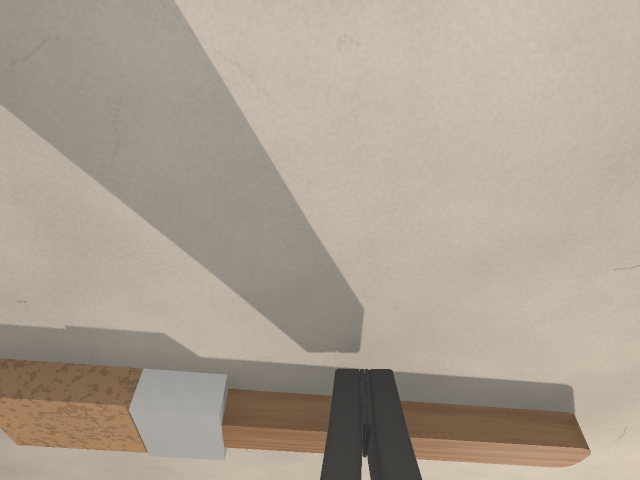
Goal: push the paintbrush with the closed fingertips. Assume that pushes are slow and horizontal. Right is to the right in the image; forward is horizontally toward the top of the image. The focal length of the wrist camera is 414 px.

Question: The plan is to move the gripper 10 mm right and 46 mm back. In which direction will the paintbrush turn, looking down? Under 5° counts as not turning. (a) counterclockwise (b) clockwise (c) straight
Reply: b

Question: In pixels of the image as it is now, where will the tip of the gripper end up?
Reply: [381, 450]
